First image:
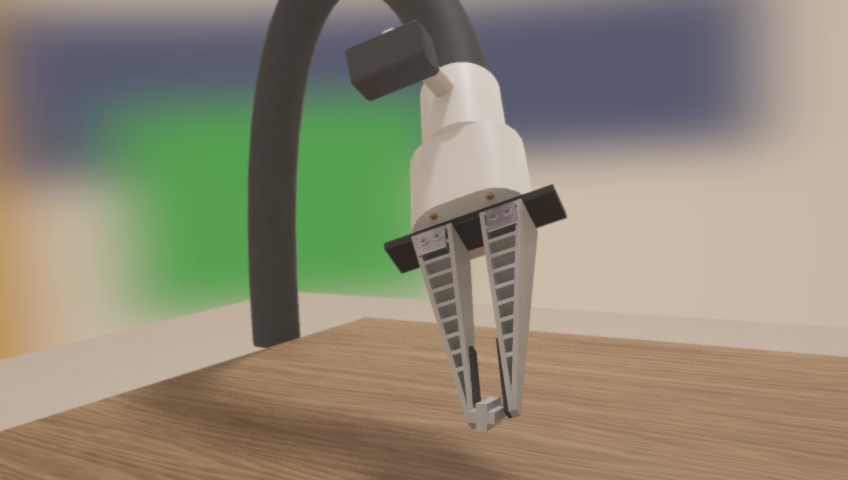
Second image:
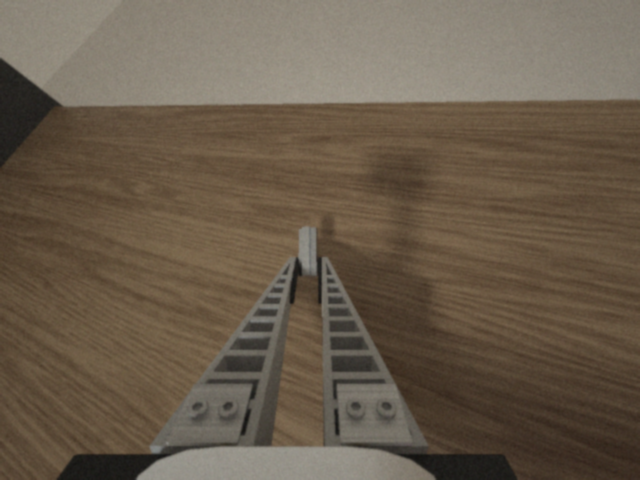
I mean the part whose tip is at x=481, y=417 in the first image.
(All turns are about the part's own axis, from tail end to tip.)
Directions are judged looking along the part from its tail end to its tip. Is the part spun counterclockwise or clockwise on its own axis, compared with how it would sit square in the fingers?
Counterclockwise

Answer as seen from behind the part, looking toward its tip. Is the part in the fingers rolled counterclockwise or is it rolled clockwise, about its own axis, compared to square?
Counterclockwise
